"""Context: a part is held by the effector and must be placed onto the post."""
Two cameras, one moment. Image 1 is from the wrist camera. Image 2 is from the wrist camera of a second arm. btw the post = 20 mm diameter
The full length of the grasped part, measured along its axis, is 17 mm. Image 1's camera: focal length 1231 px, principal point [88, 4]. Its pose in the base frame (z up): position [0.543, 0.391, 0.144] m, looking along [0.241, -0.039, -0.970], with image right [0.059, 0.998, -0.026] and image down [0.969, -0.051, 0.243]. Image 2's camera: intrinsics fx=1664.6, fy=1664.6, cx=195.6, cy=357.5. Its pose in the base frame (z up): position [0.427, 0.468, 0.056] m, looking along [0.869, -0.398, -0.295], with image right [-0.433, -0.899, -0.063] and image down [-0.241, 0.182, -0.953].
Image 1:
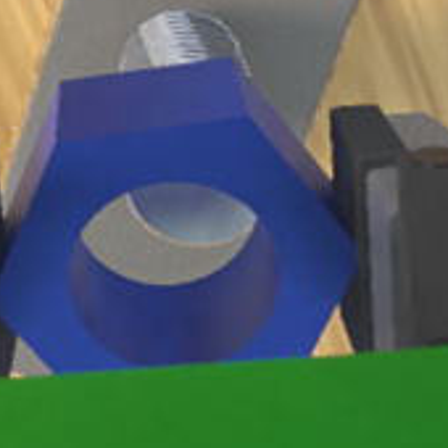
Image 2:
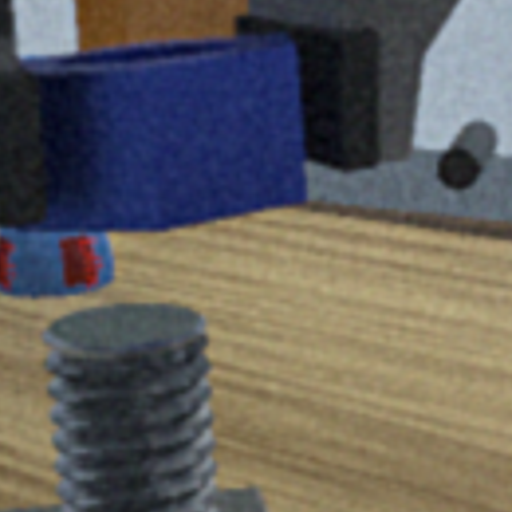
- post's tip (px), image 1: [199, 176]
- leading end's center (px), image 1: [165, 201]
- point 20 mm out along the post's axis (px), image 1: [211, 247]
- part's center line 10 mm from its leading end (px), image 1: [170, 244]
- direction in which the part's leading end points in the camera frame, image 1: [0.01, -0.29, 0.96]
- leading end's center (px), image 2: [162, 203]
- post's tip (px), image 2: [124, 323]
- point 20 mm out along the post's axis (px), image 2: [111, 154]
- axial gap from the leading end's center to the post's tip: 14 mm
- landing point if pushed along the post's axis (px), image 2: [170, 322]
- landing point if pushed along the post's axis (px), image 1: [161, 155]
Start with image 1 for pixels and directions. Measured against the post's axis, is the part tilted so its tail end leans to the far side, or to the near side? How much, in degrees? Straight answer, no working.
3° to the far side
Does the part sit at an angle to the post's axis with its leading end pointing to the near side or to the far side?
near side
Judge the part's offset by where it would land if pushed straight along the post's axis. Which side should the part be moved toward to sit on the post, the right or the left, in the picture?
right
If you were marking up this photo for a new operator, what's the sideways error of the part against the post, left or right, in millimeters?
Left, 4 mm
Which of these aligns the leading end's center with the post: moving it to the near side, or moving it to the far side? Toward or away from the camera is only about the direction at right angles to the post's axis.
far side
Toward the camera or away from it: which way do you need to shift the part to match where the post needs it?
Away
